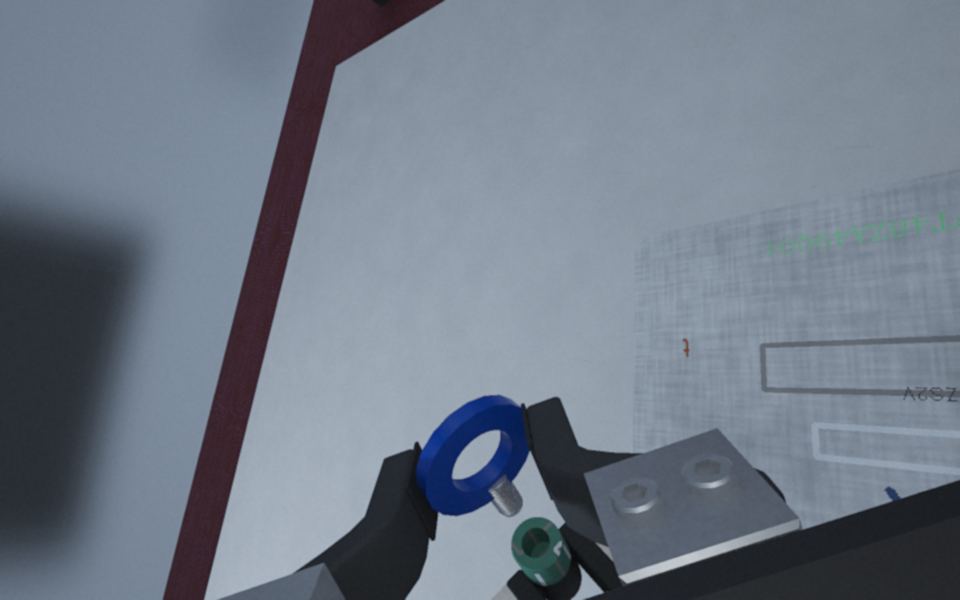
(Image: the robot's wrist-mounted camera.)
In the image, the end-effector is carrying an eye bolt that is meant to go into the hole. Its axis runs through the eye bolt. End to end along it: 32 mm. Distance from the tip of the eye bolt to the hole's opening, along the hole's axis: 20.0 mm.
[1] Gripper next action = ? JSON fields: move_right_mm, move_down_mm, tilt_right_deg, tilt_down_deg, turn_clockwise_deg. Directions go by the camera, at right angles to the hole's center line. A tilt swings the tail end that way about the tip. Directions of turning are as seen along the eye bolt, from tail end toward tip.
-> {"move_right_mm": 0.0, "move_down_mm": 0.1, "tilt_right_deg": 0, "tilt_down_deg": 0, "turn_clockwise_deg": 0}
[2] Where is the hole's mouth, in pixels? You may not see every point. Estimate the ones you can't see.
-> (535, 542)
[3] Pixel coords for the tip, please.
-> (510, 504)
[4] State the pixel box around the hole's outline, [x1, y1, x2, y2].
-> [521, 527, 549, 557]
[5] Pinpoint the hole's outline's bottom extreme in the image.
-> (536, 557)
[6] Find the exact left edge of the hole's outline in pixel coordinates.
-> (521, 544)
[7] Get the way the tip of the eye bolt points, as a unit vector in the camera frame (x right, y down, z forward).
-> [0.34, 0.70, 0.63]
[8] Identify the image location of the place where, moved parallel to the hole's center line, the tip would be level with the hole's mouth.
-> (535, 542)
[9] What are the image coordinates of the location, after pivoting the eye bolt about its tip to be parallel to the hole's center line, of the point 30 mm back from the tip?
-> (458, 426)
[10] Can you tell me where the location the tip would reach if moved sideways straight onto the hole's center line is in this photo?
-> (510, 504)
